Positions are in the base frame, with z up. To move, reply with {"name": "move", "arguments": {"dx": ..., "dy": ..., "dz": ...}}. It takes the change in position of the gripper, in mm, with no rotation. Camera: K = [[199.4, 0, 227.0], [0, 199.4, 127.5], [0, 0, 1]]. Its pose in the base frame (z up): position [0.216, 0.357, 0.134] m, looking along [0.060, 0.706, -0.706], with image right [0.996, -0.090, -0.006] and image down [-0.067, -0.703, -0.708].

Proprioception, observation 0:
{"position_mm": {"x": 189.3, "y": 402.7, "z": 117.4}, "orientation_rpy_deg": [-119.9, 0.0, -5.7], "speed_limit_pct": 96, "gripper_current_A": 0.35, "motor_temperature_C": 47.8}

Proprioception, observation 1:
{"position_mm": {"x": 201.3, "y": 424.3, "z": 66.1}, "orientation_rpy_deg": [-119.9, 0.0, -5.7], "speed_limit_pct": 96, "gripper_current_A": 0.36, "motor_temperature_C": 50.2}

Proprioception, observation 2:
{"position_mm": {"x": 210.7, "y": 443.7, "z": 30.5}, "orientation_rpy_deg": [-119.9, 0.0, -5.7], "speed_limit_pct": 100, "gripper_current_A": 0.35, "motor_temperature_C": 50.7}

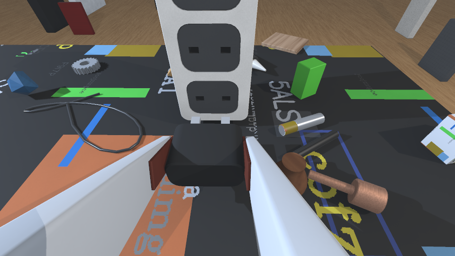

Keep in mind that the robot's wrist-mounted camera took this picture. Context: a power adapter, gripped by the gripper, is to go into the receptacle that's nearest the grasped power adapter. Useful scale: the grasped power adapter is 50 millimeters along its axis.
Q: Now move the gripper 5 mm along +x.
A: {"name": "move", "arguments": {"dx": 5.0, "dy": 0.0, "dz": 0.0}}
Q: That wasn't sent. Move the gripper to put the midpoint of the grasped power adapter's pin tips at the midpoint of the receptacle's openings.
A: {"name": "move", "arguments": {"dx": 2.4, "dy": 24.6, "dz": 0.0}}
